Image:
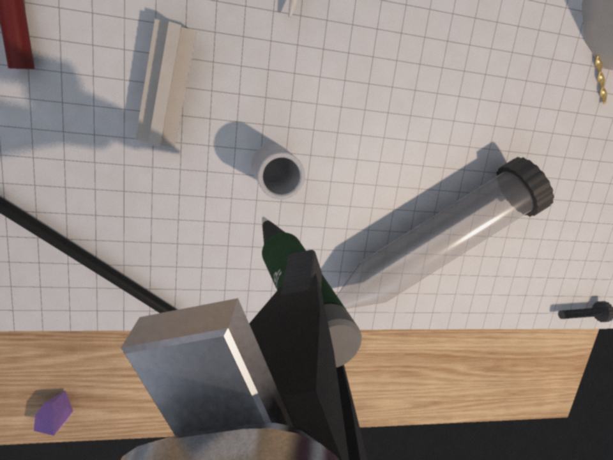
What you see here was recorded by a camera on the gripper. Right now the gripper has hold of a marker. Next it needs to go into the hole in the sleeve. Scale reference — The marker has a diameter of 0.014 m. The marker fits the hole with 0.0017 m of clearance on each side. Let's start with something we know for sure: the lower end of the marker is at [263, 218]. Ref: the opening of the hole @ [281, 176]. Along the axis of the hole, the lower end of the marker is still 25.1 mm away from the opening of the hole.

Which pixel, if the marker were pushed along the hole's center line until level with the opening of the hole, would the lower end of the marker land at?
[256, 202]
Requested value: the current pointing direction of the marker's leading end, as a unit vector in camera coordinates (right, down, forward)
[-0.29, -0.37, 0.88]
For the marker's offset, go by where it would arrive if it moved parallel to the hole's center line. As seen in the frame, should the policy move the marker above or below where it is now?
Above
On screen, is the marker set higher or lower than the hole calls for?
lower
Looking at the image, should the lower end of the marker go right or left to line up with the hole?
Right
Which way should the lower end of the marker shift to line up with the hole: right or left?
Right
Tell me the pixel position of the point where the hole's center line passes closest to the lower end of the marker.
[291, 188]
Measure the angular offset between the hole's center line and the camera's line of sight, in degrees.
14 degrees
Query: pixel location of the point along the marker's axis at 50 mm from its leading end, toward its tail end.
[294, 274]
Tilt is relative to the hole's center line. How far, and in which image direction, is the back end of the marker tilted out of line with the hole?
4° to the right
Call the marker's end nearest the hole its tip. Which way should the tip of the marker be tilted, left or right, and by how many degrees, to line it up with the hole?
Right, 4 degrees
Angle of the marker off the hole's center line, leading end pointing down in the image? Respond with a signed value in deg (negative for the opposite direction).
-4
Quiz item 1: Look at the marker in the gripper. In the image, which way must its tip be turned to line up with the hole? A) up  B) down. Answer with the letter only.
B
